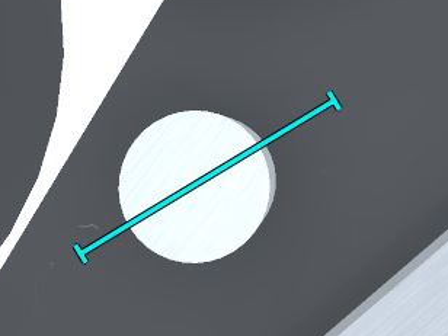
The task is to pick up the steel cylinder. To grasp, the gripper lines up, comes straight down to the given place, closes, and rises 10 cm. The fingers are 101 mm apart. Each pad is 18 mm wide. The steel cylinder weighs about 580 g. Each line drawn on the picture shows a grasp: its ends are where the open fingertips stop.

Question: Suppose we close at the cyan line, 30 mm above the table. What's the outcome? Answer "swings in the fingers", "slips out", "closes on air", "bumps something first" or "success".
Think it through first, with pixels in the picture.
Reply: Open fingertips: (80, 253) and (334, 100)
Way in: clear.
The fingers overlap it by 8 mm from their tips.
Width at the pads: 50 mm
Once gripped, the pads press on it head-on.
Weight: about 580 g
Center of mass: (202, 183), 1 mm horizontally from the middle of where it's gripped
The pads can hold that.
Answer: success
